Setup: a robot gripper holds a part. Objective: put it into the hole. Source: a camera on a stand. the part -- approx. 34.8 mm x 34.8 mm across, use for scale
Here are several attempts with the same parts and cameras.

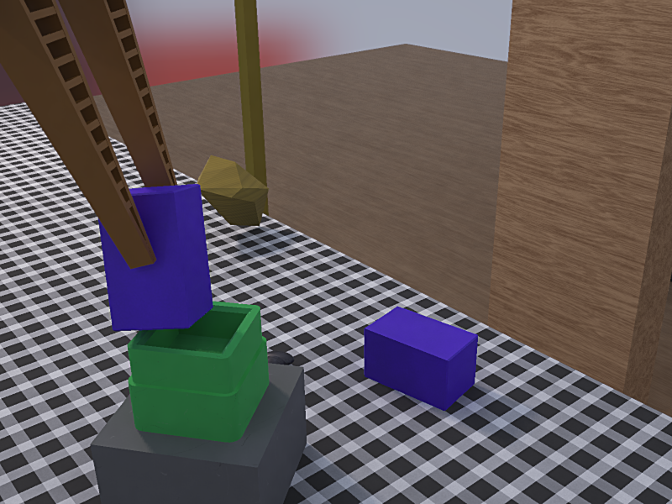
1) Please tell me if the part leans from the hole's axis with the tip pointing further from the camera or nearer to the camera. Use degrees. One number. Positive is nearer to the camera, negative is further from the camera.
+16
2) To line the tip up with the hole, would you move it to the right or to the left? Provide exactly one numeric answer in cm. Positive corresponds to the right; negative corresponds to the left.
+1.4
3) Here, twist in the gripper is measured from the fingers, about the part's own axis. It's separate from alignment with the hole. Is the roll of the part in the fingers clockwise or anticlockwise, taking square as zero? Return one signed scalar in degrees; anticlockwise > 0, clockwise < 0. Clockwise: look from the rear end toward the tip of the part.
+1
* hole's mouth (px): [196, 325]

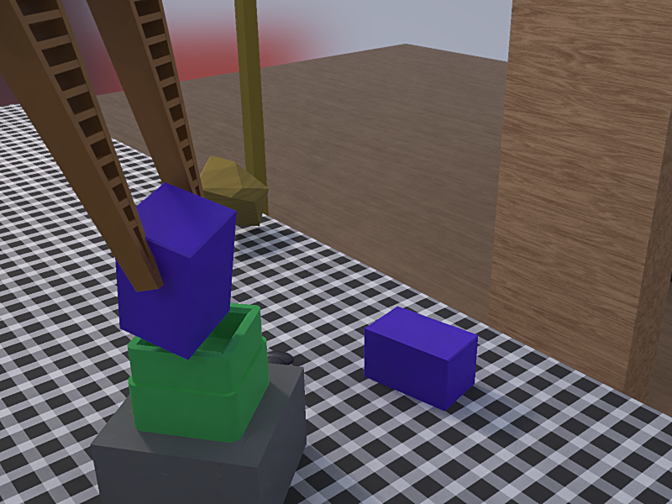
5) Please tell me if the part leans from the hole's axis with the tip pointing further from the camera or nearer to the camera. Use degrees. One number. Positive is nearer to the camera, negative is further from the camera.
-17
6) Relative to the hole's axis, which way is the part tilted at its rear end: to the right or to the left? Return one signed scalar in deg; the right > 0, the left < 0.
+5
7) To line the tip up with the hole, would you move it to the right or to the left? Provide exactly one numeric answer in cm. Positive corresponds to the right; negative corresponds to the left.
+0.9
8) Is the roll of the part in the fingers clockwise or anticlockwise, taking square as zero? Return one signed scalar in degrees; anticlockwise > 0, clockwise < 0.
-2
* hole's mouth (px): [196, 325]

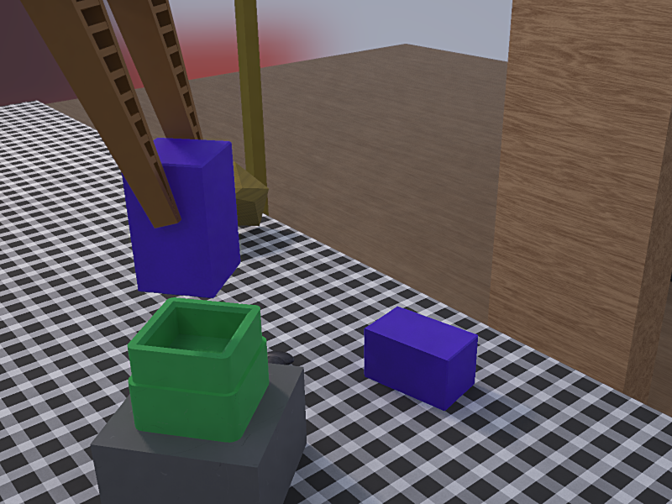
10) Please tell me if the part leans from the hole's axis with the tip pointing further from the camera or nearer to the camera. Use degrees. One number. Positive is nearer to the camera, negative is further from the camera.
0
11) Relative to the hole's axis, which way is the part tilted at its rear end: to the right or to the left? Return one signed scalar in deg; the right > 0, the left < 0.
0
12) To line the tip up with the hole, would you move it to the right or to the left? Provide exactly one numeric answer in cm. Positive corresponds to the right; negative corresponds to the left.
0.0
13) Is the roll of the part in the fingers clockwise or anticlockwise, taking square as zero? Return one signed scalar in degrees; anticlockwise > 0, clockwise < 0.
0
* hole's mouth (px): [196, 325]

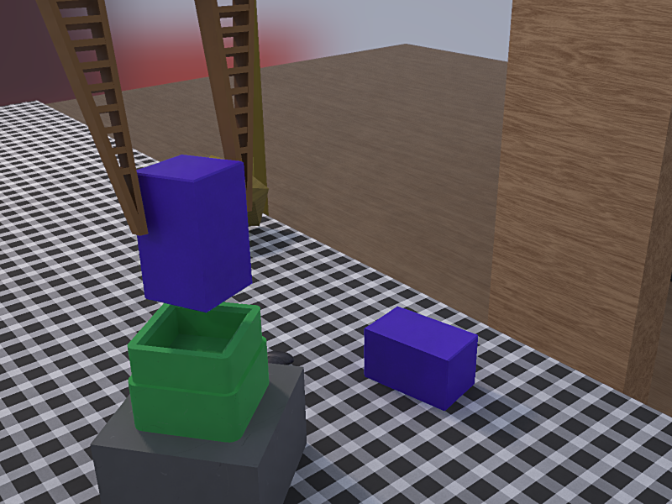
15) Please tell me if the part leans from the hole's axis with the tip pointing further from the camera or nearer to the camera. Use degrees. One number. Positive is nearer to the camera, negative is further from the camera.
+4
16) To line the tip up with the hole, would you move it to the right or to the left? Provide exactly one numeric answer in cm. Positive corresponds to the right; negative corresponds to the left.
-0.3
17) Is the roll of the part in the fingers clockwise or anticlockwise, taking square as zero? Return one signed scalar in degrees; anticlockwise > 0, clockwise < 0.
+29
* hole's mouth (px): [196, 325]

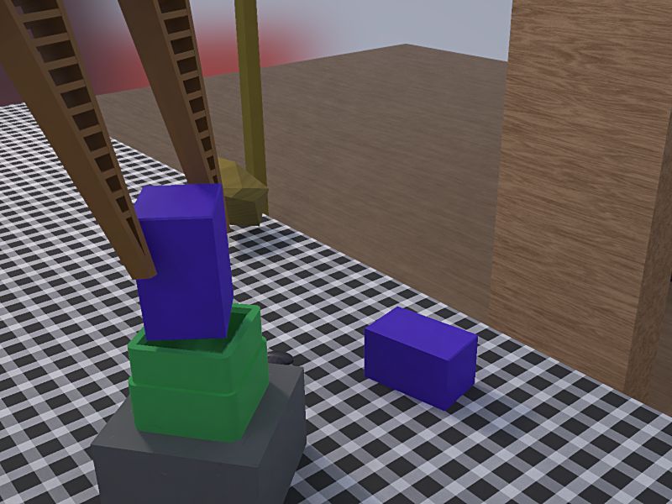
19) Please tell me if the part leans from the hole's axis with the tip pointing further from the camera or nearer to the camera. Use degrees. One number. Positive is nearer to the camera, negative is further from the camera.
-3
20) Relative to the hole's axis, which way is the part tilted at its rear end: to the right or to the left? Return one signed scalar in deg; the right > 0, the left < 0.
-1
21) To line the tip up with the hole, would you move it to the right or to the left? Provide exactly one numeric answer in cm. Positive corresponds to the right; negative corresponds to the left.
+0.2
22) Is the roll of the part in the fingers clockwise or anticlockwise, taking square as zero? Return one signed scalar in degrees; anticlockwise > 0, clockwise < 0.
+31
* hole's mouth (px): [196, 325]

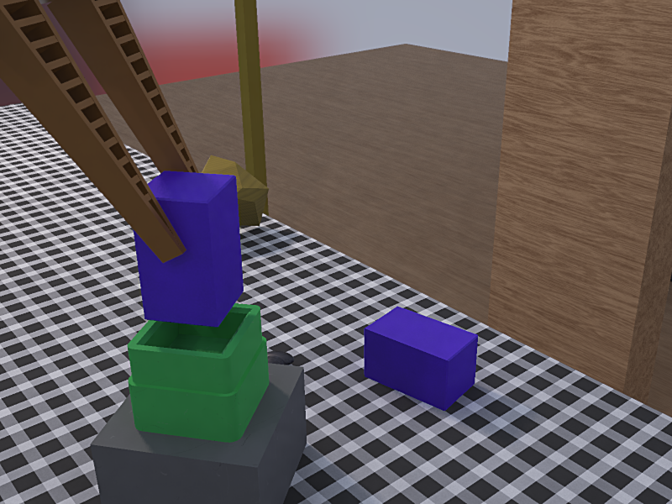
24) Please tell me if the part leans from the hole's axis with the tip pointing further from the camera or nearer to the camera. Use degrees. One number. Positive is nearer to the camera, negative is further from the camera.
0
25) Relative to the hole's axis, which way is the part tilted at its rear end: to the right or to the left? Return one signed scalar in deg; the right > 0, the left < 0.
0
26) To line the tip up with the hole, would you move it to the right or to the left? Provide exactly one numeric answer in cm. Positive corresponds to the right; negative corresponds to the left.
-0.1
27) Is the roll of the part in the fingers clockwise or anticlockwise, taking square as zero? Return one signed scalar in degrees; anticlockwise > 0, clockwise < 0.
0
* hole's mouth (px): [196, 325]

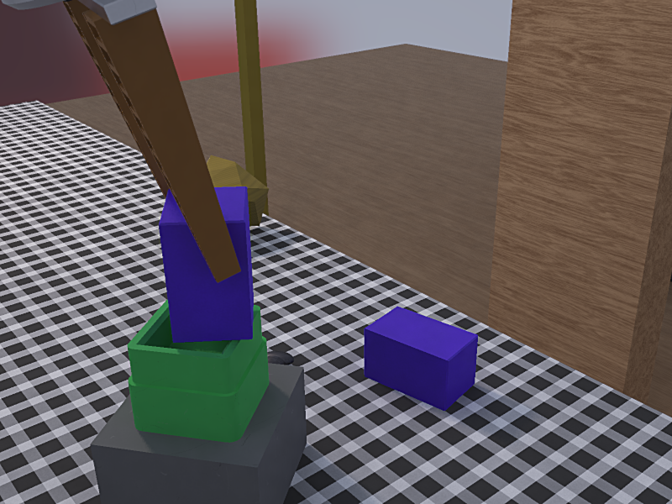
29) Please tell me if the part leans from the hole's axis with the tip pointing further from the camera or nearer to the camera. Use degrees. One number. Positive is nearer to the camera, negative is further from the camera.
-4
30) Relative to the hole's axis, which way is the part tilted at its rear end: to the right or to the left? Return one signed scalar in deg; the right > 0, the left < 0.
0
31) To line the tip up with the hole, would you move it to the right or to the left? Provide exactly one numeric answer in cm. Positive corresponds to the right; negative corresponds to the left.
-0.9
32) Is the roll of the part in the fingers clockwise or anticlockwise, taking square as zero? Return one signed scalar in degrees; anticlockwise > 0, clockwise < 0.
-20
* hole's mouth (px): [196, 325]

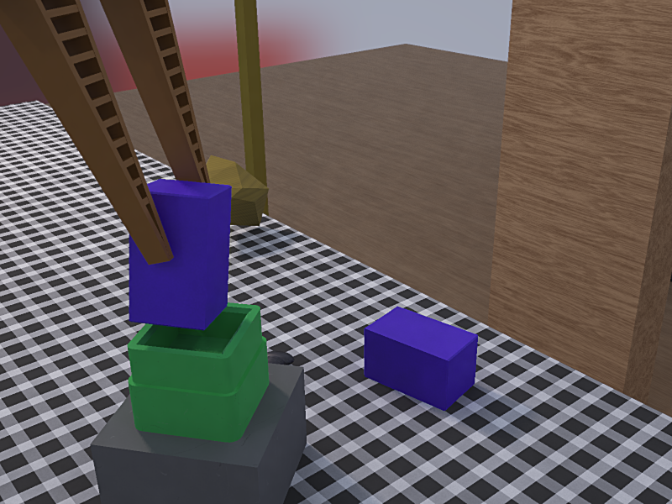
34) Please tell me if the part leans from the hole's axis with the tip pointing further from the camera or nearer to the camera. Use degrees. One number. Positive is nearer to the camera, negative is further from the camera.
+9
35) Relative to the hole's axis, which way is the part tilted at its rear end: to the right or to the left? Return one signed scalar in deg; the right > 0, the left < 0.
+7
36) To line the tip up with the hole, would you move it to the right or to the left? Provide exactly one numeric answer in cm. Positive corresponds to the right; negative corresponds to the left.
+0.7
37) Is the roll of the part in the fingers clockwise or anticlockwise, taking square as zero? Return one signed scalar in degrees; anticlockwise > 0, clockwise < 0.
+10
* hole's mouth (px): [196, 325]
